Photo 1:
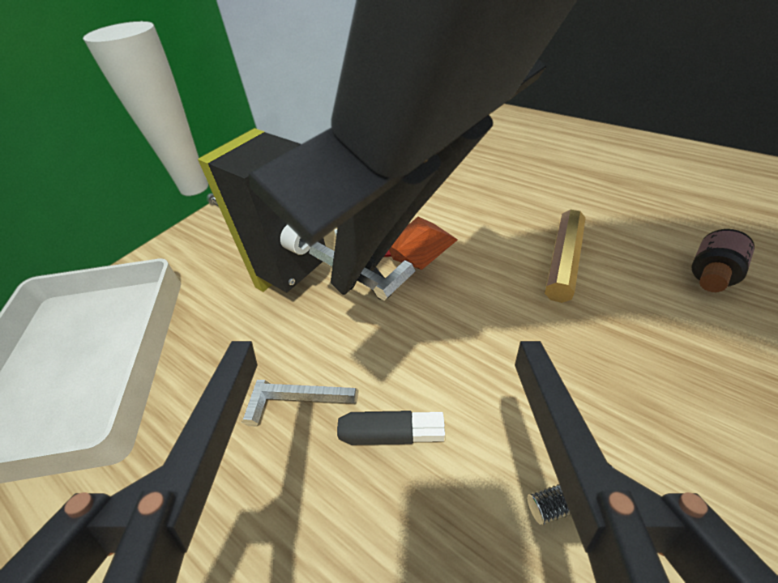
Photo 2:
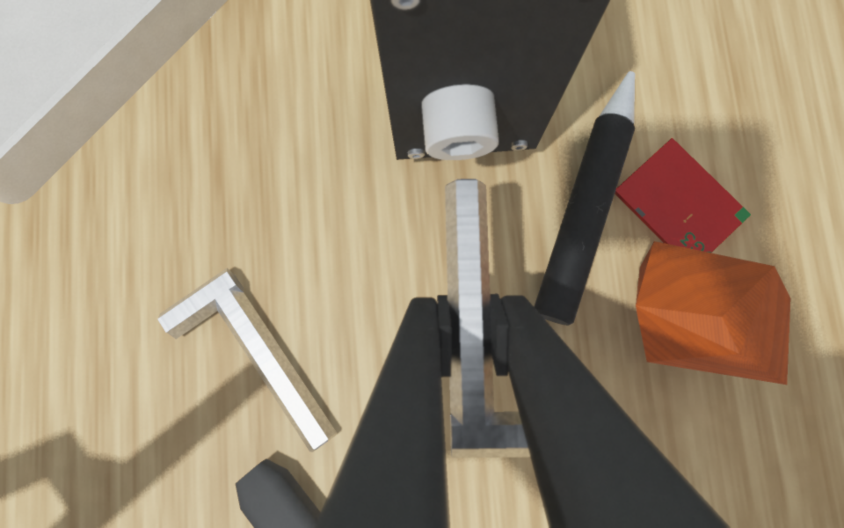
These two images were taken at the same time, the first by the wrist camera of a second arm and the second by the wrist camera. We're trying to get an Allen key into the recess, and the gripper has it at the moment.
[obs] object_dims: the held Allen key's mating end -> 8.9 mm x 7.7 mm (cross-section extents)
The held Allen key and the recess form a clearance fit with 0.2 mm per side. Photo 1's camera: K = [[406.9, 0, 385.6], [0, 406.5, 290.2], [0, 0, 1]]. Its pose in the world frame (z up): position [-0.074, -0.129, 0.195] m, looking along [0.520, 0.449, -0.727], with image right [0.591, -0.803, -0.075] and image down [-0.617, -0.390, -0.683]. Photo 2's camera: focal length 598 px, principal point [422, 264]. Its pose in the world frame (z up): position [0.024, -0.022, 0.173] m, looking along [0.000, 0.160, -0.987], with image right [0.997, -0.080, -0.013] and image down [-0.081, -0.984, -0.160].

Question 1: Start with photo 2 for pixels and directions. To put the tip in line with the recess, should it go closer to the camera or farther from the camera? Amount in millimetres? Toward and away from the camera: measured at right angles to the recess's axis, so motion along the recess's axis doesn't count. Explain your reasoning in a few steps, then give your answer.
Photo 2: tip at [465, 183], recess at [462, 148]
Photo 1: tip at [314, 248], recess at [304, 242]
Let g be the gap along the axis, d the offset away from photo 2's camera, and s the offset to the right in photo 2
s ≈ 0.0 mm
In photo 2 it looks 7.4 mm out along the axis: 0.94 g + 0.34 d = 7.4
In photo 1 it looks 0.9 mm across the axis (down is positive): 0.53 d - 0.85 s = 0.9
Solving: g = 7.3 mm, d = 1.7 mm
So: 1.7 mm closer

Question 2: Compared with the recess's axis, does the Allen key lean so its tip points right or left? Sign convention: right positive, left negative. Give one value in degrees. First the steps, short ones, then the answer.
Tip at [465, 183]
50 mm back along its center line: [472, 422]
If it were straight, that would be at [488, 421]
The difference has a component of 15.4 px left
At about 4.97 px/mm, that's 15.4 / 4.97 = 3.1 mm
Its rear end leans asin(3.1 / 50) = 4° that way, so its tip points right
So: +4
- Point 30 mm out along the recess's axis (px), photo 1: [344, 261]
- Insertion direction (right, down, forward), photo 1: [-0.80, -0.39, 0.45]
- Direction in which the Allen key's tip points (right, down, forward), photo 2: [-0.02, -0.99, 0.16]
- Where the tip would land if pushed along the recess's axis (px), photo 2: [462, 151]
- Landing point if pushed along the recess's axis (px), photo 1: [304, 244]

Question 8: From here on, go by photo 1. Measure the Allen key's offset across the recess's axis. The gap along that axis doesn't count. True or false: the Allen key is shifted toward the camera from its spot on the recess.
False

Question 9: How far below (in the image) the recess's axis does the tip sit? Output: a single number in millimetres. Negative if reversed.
+0.8
